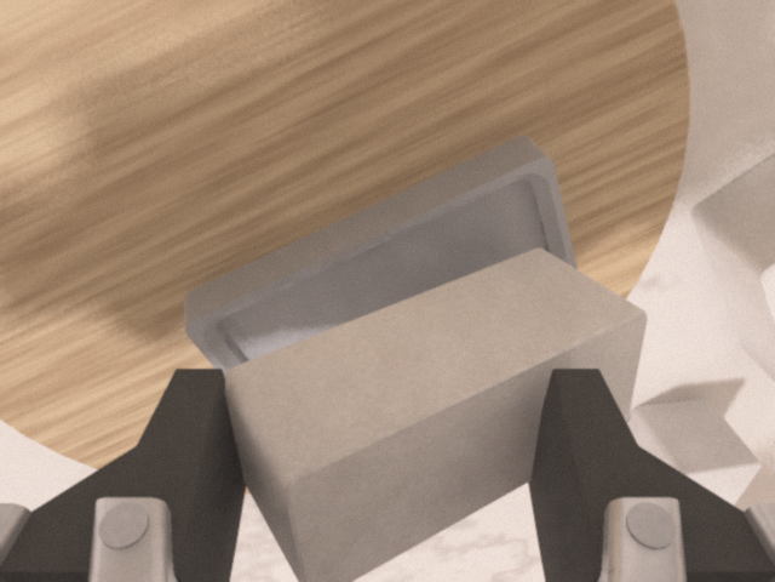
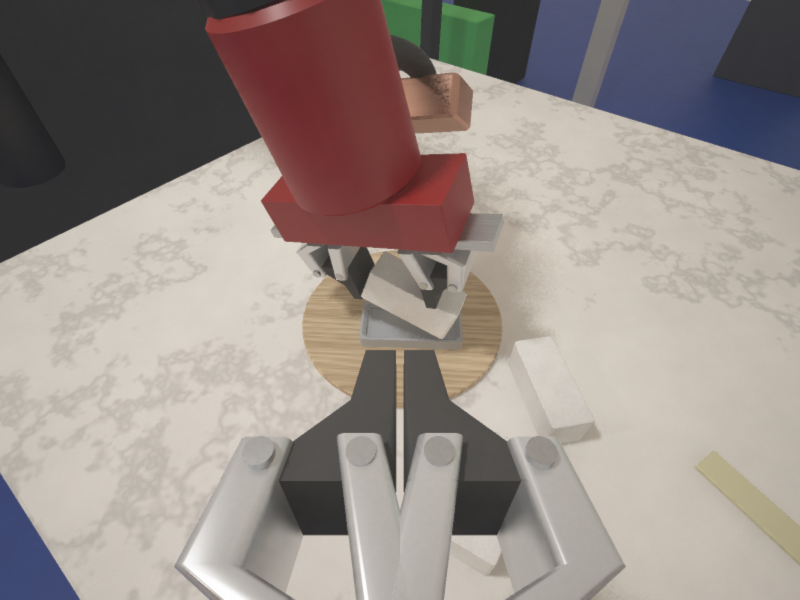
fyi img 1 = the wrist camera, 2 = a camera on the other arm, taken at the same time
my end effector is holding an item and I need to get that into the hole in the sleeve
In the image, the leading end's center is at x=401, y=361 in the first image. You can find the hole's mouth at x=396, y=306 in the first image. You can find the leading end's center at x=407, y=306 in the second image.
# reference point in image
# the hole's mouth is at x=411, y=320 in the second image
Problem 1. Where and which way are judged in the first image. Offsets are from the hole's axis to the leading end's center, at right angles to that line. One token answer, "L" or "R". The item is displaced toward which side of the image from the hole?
L
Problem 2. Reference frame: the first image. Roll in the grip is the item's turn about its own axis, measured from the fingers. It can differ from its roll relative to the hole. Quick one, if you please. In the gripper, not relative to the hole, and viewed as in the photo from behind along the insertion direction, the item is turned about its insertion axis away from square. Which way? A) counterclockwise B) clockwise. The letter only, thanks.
A
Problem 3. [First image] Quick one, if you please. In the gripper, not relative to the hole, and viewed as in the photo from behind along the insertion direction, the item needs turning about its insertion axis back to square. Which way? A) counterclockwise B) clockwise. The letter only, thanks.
B
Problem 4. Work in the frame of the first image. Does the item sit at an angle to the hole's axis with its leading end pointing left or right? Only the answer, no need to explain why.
Left
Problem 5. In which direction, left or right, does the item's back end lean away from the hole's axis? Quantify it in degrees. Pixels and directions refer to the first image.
Right, 17°
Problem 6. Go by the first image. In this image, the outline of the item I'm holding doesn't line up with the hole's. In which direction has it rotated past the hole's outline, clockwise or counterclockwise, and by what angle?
Clockwise, 19°.
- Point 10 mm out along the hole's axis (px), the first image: x=413, y=348
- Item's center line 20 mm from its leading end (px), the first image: x=485, y=445
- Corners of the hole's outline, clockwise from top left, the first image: x=210, y=331, x=534, y=180, x=561, y=284, x=277, y=415
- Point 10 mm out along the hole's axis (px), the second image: x=411, y=310
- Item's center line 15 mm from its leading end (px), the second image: x=416, y=289
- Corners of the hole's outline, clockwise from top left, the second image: x=368, y=305, x=455, y=307, x=456, y=337, x=365, y=334
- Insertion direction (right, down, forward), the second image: [-0.01, 0.67, 0.74]
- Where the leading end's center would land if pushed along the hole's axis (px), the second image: x=407, y=319
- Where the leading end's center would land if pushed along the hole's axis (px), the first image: x=381, y=309
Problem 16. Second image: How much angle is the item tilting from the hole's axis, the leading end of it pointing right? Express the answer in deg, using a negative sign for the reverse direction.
-17
